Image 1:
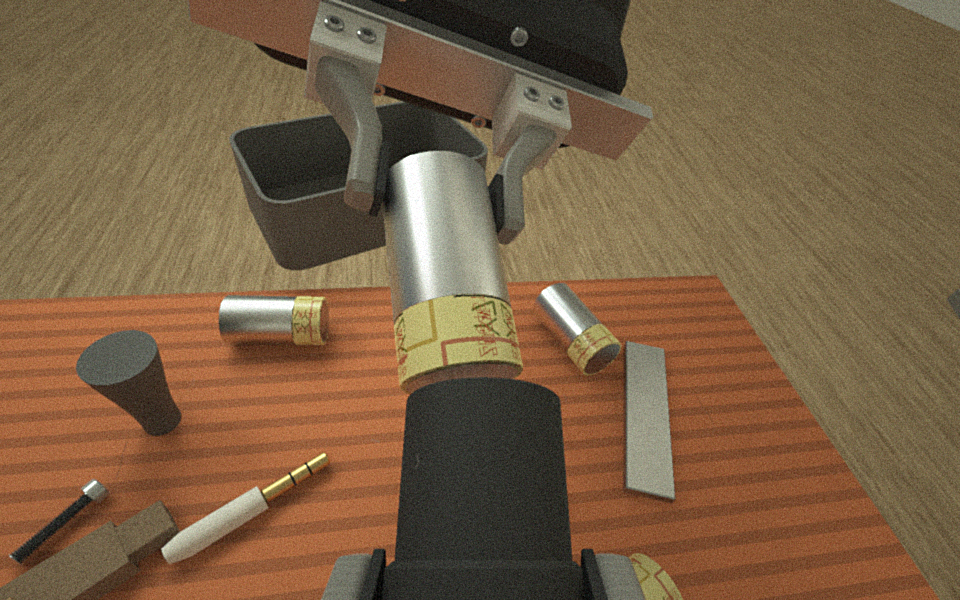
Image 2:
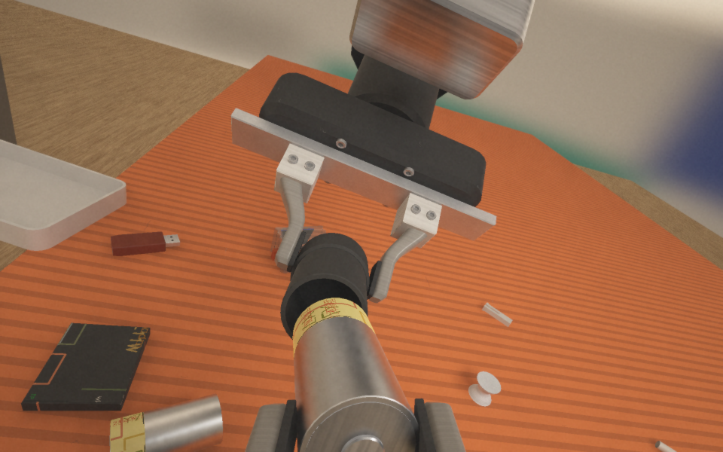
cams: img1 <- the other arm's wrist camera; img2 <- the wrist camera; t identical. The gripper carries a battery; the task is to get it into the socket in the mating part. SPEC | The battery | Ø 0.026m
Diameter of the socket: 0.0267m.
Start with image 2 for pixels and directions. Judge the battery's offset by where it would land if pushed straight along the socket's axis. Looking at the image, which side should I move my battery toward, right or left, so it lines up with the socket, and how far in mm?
Left, 4 mm

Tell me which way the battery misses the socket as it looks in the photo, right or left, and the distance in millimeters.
Right, 4 millimeters

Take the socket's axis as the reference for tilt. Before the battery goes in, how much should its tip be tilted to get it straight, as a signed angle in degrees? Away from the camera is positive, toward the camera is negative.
-3°

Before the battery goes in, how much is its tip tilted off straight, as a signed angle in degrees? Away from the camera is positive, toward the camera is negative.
+3°

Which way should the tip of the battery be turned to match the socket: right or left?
Right

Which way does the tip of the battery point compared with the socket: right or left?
Left

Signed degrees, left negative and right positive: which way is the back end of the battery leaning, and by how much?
+10°

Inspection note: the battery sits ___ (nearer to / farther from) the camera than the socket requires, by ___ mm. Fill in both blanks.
Farther from, 4 mm

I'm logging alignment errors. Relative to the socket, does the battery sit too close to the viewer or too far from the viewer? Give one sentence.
It sits too far from the viewer.

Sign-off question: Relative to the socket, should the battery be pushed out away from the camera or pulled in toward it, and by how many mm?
In toward the camera, 4 mm
